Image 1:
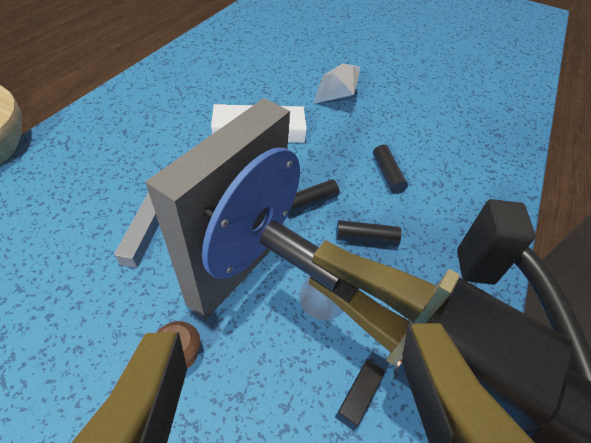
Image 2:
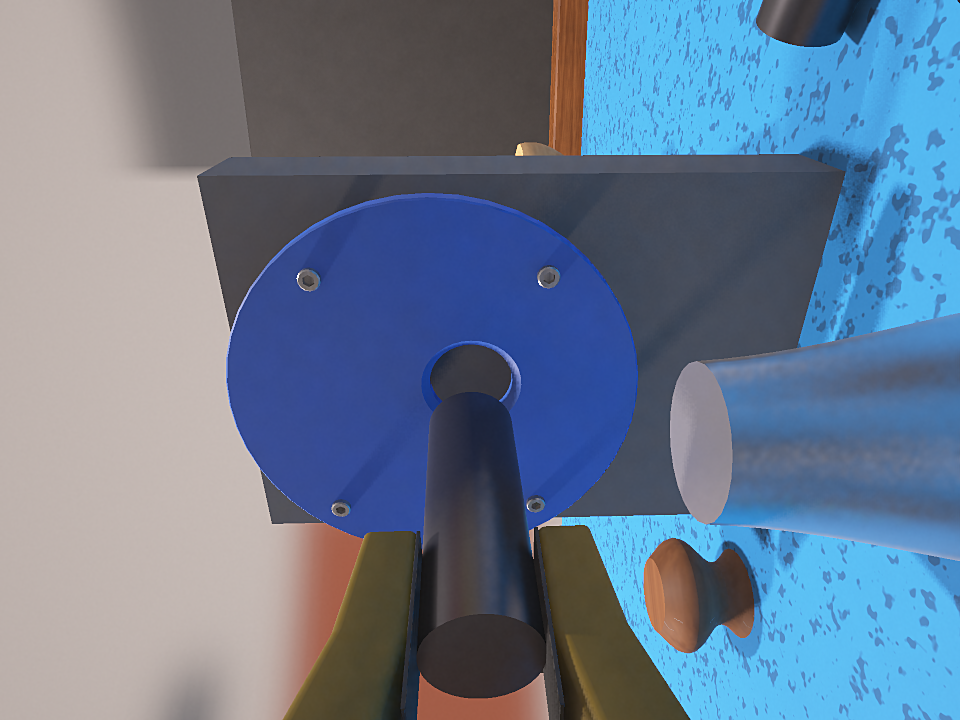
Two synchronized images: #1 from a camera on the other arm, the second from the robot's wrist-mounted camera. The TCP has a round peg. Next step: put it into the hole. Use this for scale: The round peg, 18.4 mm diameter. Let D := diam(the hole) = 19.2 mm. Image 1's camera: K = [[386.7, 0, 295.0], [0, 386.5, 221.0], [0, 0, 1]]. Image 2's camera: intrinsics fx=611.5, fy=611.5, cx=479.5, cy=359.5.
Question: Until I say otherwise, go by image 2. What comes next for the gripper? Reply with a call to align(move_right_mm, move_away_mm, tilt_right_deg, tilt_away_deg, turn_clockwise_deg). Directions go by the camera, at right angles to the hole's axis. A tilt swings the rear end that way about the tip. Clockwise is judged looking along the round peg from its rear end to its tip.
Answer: align(0.5, -5.4, -1, 0, 0)
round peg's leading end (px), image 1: [268, 232]
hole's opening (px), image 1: [262, 220]
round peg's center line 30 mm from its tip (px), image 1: [305, 255]
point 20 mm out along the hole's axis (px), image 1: [286, 235]
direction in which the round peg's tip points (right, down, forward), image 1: [-0.81, -0.49, 0.31]
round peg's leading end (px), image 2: [470, 427]
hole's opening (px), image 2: [471, 385]
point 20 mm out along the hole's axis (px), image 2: [473, 436]
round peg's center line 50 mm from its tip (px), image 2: [480, 619]
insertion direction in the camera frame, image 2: [-0.03, -0.48, 0.88]
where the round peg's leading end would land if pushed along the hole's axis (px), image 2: [469, 405]
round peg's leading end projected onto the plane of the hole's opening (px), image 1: [257, 225]
